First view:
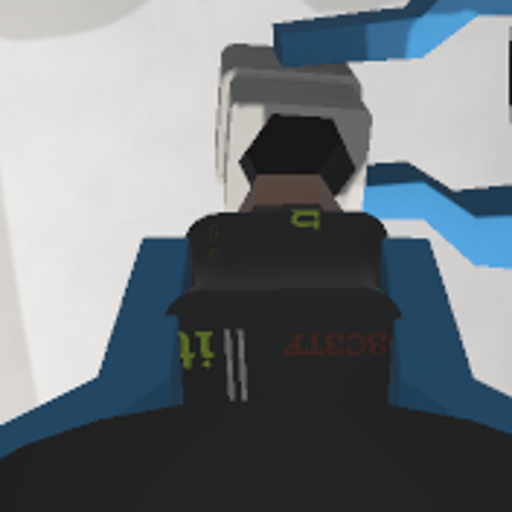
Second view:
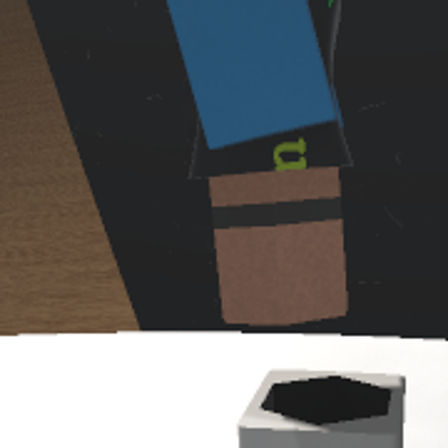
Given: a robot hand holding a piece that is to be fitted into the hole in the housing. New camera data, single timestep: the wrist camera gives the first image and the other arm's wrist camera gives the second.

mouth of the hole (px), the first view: [297, 165]
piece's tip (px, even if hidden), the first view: [290, 220]
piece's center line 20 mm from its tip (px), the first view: [287, 275]
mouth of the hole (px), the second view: [327, 398]
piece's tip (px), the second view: [287, 313]
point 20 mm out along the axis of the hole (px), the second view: [327, 264]
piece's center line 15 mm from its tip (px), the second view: [279, 210]
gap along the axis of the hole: 12 mm
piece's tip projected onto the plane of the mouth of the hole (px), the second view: [289, 392]
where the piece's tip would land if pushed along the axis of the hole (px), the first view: [285, 197]
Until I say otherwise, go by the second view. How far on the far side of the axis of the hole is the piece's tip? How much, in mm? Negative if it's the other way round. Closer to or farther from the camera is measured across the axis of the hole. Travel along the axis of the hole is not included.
3
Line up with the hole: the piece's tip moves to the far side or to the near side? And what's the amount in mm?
near side, 3 mm
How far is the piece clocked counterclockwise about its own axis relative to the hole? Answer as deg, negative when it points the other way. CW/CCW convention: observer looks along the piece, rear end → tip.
7
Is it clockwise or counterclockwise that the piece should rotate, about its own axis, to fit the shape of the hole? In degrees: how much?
clockwise, 7°
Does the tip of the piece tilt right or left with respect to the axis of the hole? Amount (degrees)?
right, 4°
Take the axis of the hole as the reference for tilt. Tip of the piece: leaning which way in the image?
Right
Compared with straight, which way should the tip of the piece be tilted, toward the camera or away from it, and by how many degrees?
Away from the camera, 5°
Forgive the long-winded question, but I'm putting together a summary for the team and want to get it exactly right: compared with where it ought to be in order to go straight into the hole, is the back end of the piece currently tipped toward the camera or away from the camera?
Away
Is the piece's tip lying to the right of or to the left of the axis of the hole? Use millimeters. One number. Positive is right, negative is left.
-6
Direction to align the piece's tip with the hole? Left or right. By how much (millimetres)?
right, 6 mm
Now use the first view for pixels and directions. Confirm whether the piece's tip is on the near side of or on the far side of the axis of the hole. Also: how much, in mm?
far side, 5 mm
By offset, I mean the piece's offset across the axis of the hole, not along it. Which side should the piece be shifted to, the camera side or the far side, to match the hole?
The camera side, 5 mm.
